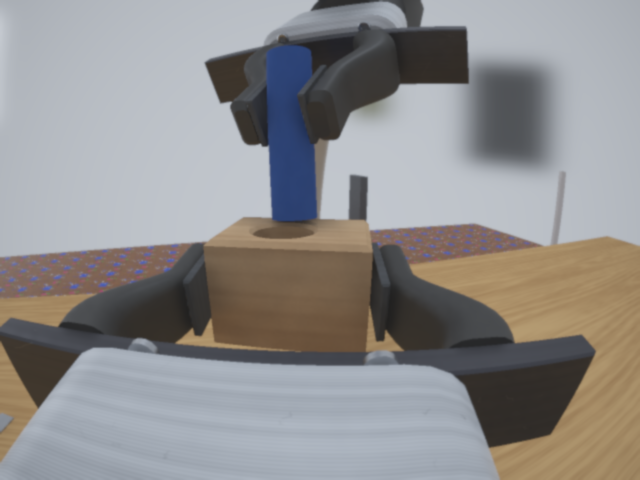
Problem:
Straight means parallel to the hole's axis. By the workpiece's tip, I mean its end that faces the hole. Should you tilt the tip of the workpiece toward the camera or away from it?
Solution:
away

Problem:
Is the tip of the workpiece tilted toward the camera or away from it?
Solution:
toward

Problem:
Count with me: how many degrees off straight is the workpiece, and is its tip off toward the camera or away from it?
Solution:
6 degrees, toward the camera.

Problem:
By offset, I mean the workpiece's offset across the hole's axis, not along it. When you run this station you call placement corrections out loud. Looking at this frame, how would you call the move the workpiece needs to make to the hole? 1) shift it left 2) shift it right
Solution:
1

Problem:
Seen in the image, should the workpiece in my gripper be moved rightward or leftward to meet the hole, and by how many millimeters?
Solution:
Leftward, 3.2 mm

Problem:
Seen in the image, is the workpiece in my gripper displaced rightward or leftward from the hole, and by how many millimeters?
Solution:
Rightward, 3.2 mm

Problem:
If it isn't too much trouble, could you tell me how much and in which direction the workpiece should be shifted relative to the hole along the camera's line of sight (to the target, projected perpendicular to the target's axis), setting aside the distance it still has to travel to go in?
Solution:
11.3 mm toward the camera

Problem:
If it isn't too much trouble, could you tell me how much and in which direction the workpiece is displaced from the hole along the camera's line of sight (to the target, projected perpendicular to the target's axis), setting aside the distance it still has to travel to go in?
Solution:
11.3 mm away from the camera

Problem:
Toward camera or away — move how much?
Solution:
11.3 mm toward the camera.

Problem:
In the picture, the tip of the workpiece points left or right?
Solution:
right
